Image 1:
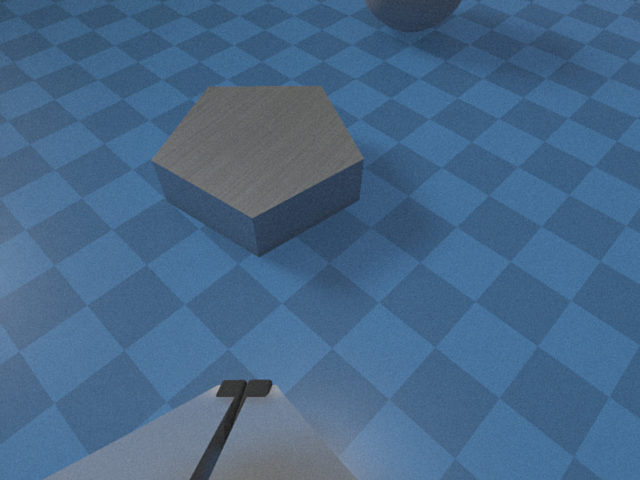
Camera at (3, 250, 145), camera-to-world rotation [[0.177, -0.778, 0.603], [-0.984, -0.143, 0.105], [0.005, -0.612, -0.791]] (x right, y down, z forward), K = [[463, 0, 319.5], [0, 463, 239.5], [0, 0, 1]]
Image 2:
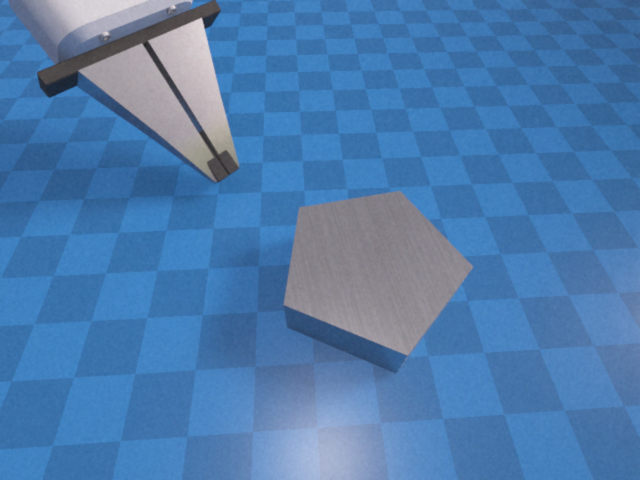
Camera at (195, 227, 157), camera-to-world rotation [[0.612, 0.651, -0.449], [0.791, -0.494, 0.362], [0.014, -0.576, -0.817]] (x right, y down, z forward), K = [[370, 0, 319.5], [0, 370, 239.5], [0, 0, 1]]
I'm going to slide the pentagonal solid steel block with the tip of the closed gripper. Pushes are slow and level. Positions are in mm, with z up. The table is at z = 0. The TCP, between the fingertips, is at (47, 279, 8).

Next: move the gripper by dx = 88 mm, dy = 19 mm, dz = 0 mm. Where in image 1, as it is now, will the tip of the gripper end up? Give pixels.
(262, 177)

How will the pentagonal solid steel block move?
It slides along with almost no turn.
